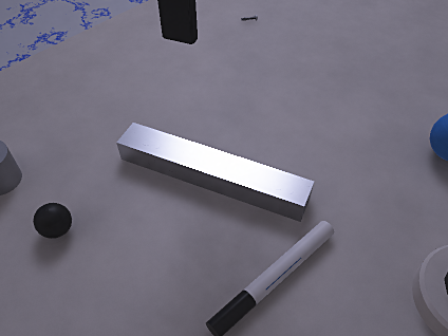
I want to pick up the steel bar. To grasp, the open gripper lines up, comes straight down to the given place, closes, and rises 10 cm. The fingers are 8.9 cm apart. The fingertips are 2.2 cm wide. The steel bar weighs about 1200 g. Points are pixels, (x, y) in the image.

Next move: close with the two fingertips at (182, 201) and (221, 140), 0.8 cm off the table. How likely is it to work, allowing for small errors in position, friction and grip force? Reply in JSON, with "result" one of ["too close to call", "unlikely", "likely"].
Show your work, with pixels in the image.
Way in: clear.
The fingers overlap it by 1.8 cm from their tips.
Width at the pads: 3.1 cm
Once gripped, the pads press on it head-on.
Weight: about 1200 g
Center of mass: (212, 169), 1.1 cm horizontally from the middle of where it's gripped
The pads can hold that.
Answer: {"result": "likely"}
